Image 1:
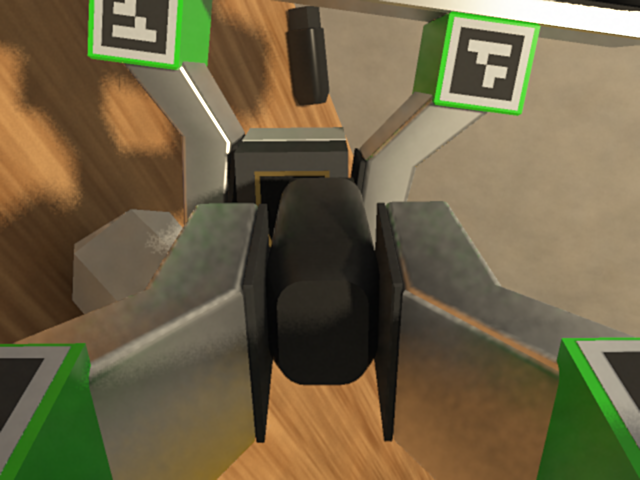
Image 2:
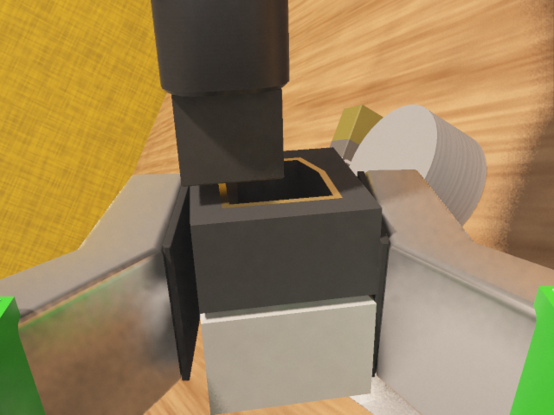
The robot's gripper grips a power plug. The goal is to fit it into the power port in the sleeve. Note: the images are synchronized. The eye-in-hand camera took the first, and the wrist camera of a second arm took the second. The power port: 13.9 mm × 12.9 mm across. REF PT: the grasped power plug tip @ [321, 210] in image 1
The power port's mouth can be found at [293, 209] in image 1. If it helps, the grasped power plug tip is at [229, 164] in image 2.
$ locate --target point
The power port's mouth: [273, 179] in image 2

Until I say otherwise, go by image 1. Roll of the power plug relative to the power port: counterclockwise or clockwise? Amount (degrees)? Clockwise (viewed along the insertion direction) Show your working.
Across its tip, its midline runs from [290, 210] to [352, 209]
Matched to the power port, that would run from [290, 210] to [352, 209]
So it's rolled about 0°
So: 0°
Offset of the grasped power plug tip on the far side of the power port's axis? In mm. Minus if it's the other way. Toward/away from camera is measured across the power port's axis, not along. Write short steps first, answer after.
Image 1: tip at [321, 210], power port at [293, 209]
Image 2: tip at [229, 164], power port at [273, 179]
Let g be the gap along the axis, d the offset away from image 1's camera, and s the offset to the right in image 1
s ≈ 5.7 mm
In image 1 it looks -0.7 mm out along the axis: 0.3 g + 0.95 d - 0.07 s = -0.7
In image 2 it looks 2.1 mm out along the axis: 0.93 g + 0.37 d - 0.02 s = 2.1
Solving: g = 2.9 mm, d = -1.2 mm
So: -1.2
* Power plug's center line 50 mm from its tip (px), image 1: [323, 334]
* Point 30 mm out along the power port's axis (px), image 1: [285, 266]
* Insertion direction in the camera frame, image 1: [0.00, -0.34, 0.94]
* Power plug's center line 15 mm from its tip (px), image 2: [221, 43]
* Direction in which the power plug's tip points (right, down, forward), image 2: [0.03, 0.91, 0.42]
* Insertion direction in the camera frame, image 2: [0.03, 0.91, 0.42]
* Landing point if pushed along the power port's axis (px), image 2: [230, 185]
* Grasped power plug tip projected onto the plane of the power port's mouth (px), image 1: [321, 205]
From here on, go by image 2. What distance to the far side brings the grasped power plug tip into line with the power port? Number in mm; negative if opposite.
1.2
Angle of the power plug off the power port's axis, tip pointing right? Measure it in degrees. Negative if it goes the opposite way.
0
